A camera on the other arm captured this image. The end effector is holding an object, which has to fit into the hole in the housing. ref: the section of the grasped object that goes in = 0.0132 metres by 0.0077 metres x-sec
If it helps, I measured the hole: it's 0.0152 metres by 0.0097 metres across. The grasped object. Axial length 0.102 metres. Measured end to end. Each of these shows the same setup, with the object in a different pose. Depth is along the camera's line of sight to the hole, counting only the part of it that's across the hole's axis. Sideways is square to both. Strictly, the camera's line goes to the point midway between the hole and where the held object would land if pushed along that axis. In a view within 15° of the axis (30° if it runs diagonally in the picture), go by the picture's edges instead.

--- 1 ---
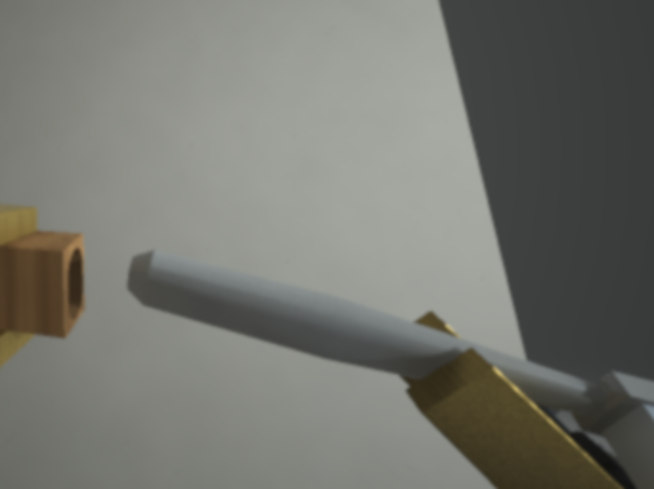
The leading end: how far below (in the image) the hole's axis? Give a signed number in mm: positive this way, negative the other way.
-3.2
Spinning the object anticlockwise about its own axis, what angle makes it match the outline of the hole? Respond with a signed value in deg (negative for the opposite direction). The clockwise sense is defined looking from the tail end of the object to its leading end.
-26
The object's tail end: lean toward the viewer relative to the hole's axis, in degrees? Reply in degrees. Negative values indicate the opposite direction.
-5
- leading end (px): (130, 272)
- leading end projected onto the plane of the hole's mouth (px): (75, 267)
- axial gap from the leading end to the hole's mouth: 11.9 mm

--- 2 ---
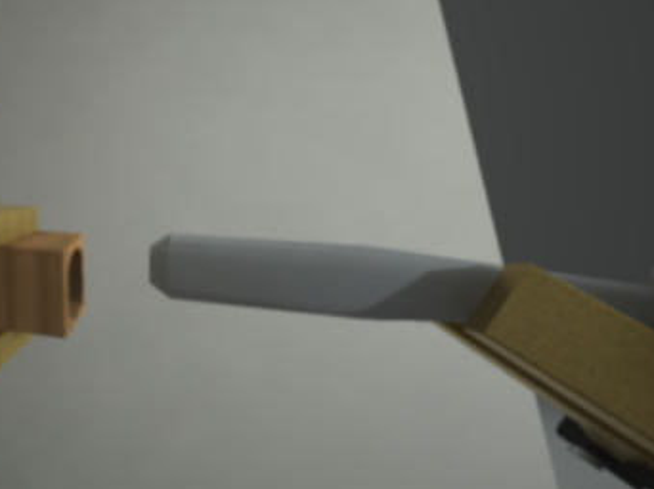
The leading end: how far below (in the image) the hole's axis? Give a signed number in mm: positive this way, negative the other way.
-5.2
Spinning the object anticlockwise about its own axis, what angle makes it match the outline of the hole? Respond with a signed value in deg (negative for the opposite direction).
-1
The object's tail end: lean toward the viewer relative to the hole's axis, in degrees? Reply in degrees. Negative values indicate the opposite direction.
0
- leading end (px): (150, 264)
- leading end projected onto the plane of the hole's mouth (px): (75, 257)
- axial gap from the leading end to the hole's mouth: 16.2 mm

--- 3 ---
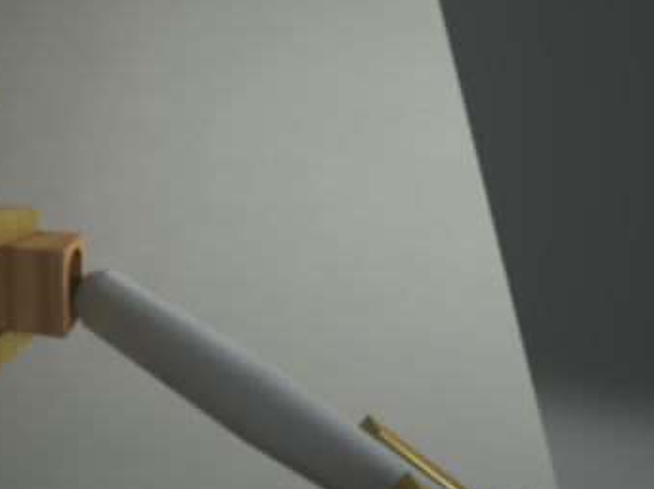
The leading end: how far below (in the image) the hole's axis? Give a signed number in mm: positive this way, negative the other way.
0.9
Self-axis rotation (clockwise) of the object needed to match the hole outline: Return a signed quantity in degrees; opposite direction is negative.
-11
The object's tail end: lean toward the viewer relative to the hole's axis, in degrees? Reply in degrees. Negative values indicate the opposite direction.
9
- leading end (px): (83, 288)
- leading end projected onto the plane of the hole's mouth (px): (75, 287)
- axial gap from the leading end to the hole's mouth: 1.7 mm

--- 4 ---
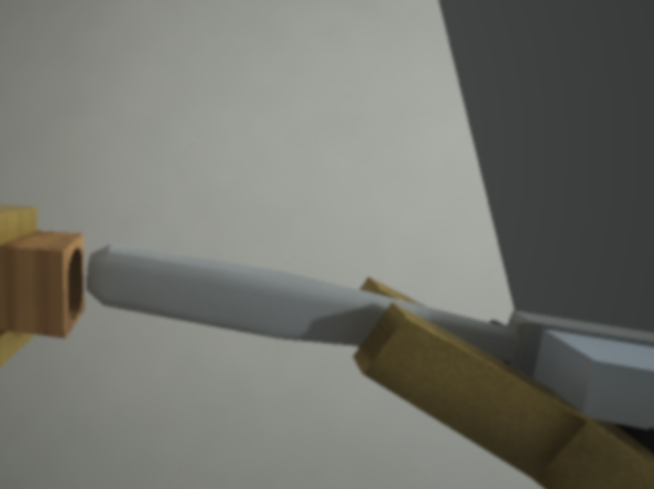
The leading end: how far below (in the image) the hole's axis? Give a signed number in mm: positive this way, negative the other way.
-2.7
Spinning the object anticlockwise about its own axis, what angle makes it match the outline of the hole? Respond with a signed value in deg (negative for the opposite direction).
0
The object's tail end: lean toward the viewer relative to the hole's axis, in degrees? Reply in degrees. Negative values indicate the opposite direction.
-7
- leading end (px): (88, 271)
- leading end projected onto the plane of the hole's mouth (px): (75, 270)
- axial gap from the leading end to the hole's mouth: 3.0 mm

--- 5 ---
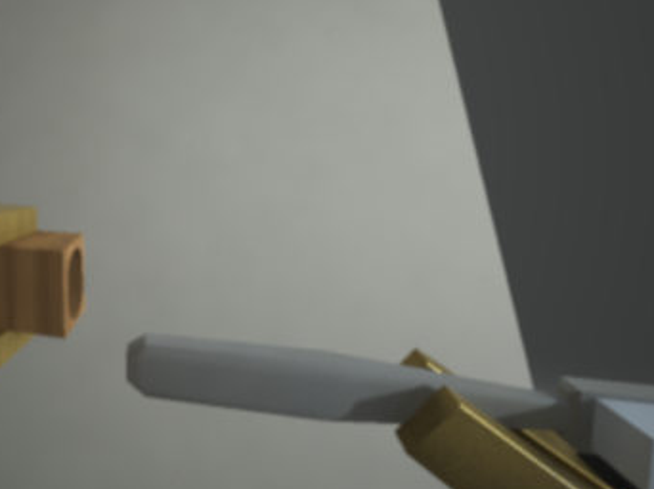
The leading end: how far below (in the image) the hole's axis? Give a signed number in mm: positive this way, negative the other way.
14.2
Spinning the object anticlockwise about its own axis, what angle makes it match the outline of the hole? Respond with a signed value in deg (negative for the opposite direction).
0
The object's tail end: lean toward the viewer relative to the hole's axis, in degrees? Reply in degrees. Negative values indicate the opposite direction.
-3
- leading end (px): (127, 362)
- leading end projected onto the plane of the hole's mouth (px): (80, 354)
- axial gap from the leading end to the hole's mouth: 10.8 mm

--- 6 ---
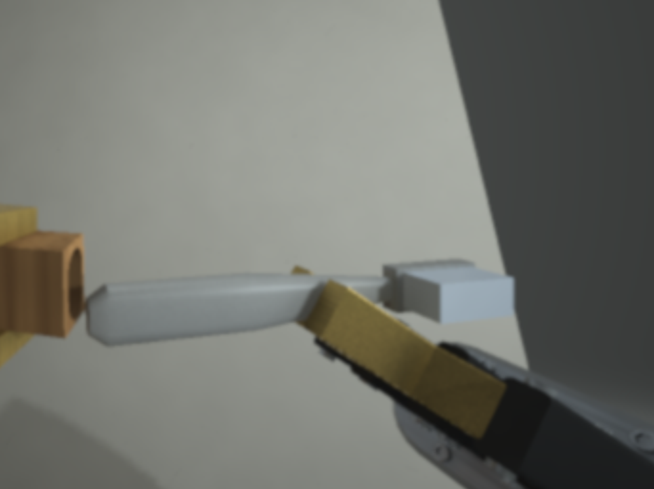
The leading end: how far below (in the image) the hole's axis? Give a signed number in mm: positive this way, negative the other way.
6.4
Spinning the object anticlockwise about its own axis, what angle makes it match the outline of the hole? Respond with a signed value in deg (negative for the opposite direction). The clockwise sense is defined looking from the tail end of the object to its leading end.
4
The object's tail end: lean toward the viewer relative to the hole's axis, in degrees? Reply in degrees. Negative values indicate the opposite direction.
-26
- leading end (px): (87, 316)
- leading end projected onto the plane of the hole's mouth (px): (76, 315)
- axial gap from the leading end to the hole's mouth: 2.6 mm

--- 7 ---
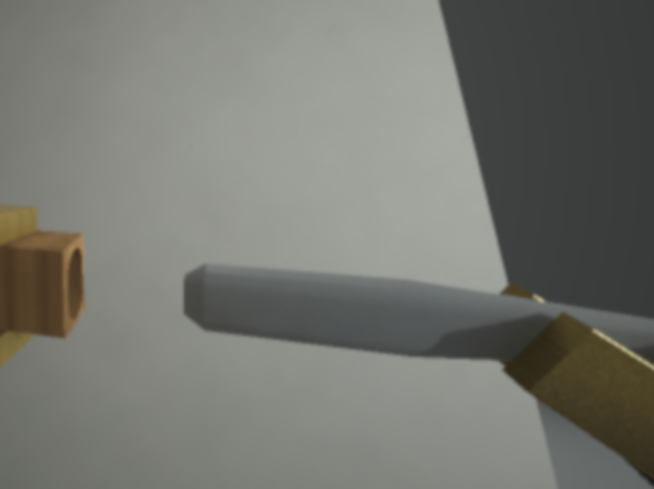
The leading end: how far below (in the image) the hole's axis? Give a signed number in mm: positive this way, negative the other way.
0.0
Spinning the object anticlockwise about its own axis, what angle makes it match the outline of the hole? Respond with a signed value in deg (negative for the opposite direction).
0
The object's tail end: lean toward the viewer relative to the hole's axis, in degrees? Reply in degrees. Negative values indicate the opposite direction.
0
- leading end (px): (184, 294)
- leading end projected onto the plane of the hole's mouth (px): (75, 283)
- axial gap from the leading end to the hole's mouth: 22.9 mm

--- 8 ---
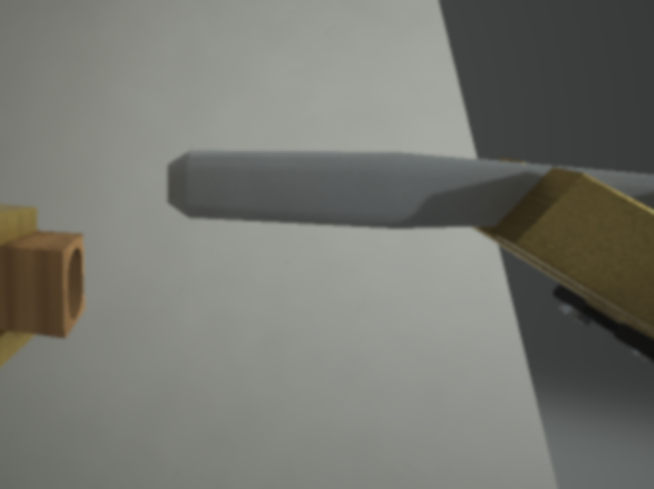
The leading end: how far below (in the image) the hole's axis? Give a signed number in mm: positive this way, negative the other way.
-21.2
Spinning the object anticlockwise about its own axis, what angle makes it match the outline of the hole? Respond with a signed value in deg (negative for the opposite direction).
-1
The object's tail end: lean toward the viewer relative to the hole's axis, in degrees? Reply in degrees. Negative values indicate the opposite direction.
0
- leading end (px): (168, 183)
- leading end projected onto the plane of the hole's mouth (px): (72, 180)
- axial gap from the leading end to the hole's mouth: 19.8 mm
